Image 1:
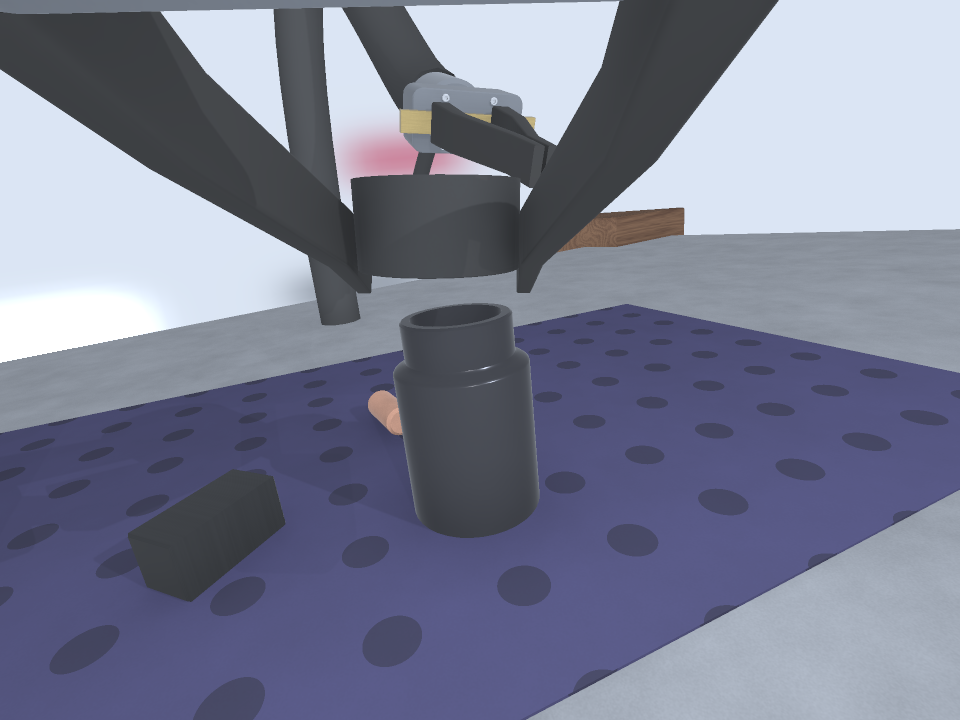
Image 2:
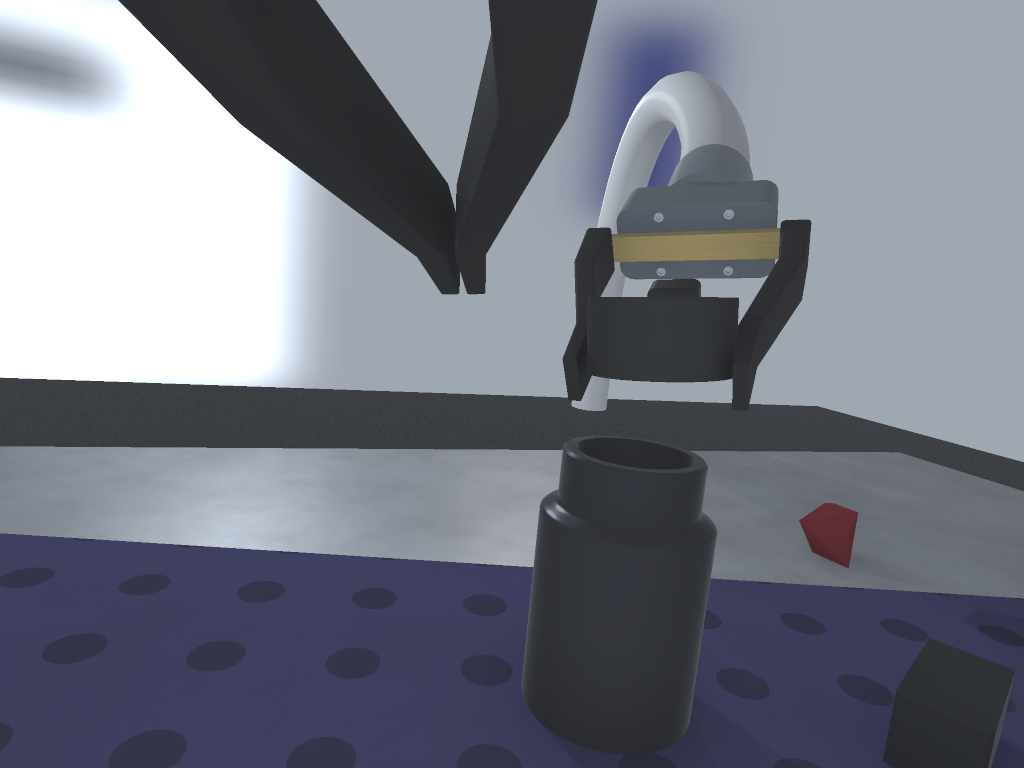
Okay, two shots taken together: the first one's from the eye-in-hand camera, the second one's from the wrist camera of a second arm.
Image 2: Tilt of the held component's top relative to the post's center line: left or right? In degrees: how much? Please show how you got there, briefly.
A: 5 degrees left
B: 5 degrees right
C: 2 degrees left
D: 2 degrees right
Bottom at (659, 373)
20 mm back along its center line: (660, 321)
If it were straight, that would be at (665, 321)
The difference has a component of 5.0 px left
At about 2.72 px/mm, that's 5.0 / 2.72 = 1.8 mm
Its top leans asin(1.8 / 20) = 5° that way, so its bottom points right
Answer: A
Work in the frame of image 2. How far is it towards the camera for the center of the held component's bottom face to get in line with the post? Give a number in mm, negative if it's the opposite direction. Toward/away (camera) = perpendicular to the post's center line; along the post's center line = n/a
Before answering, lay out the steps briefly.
Image 2: bottom at (659, 373), post at (634, 452)
Image 1: bottom at (439, 267), post at (455, 314)
Let g be the gap along the axis, d the offset away from image 2's camera, and s the offset to the right in image 2
s ≈ 5.2 mm
In image 2 it looks 30.8 mm out along the axis: 0.97 g + 0.23 d = 30.8
In image 1 it looks 16.8 mm out along the axis: 0.98 g - 0.21 d - 0.01 s = 16.8
Solving: g = 24.1 mm, d = 32.2 mm
Answer: +32.2
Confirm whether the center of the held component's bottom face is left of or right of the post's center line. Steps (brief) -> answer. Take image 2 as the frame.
Bottom at (659, 373), post at (634, 452)
Gap along the axis ≈ 24.0 mm
Pushed straight on, it lands at (651, 435)
Its miss has a component of 14.5 px right
Scale that way ≈ 2.81 px/mm
Offset = 14.5 / 2.81 = 5.2 mm
Answer: Right
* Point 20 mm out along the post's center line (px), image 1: (449, 267)
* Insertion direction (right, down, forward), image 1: [0.10, 0.95, 0.30]
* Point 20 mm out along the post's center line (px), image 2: (641, 394)
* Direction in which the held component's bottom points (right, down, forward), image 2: [0.00, 0.99, 0.12]
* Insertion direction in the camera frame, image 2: [-0.09, 0.98, 0.15]
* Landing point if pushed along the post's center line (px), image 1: (447, 334)
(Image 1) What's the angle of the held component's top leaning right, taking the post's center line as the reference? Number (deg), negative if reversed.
+5
